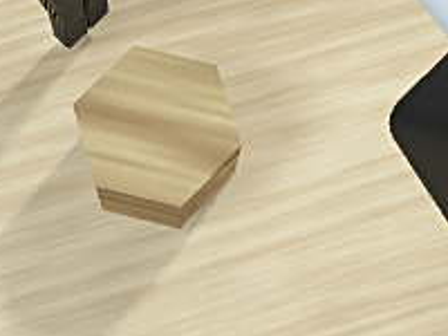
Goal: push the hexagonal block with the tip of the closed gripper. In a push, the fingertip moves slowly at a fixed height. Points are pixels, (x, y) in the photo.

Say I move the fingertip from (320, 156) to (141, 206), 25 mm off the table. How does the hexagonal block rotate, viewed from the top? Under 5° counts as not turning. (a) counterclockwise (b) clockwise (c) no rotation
b
